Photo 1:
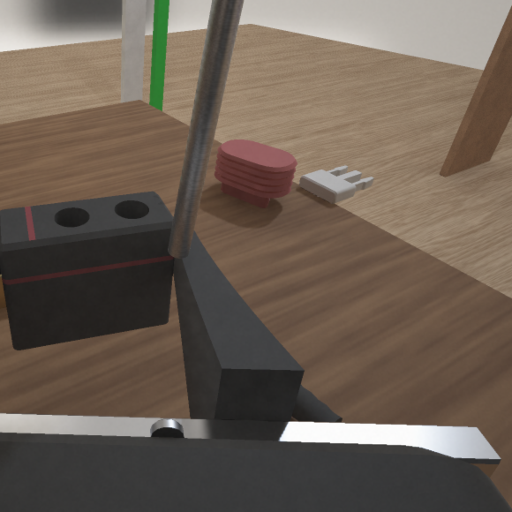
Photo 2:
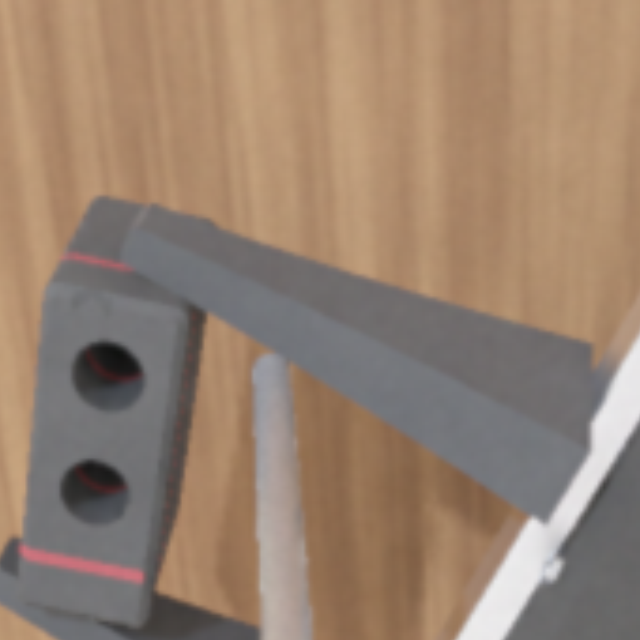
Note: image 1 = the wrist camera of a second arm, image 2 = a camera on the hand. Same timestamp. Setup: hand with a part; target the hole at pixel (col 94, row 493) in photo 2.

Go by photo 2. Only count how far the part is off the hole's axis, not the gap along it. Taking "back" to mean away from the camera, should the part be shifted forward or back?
back
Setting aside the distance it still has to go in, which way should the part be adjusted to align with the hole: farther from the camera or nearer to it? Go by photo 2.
Farther
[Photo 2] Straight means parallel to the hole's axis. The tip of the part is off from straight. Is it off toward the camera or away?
away
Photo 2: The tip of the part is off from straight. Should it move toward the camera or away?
toward
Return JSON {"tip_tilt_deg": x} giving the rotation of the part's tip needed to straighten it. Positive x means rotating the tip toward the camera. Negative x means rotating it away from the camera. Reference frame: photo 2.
{"tip_tilt_deg": 2}
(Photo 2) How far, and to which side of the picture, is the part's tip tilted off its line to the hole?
6° to the left
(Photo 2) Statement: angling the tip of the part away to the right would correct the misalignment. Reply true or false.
true
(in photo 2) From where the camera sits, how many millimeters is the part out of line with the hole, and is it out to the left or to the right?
17.9 mm, to the right
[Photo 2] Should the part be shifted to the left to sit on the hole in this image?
Yes
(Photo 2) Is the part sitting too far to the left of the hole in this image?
No
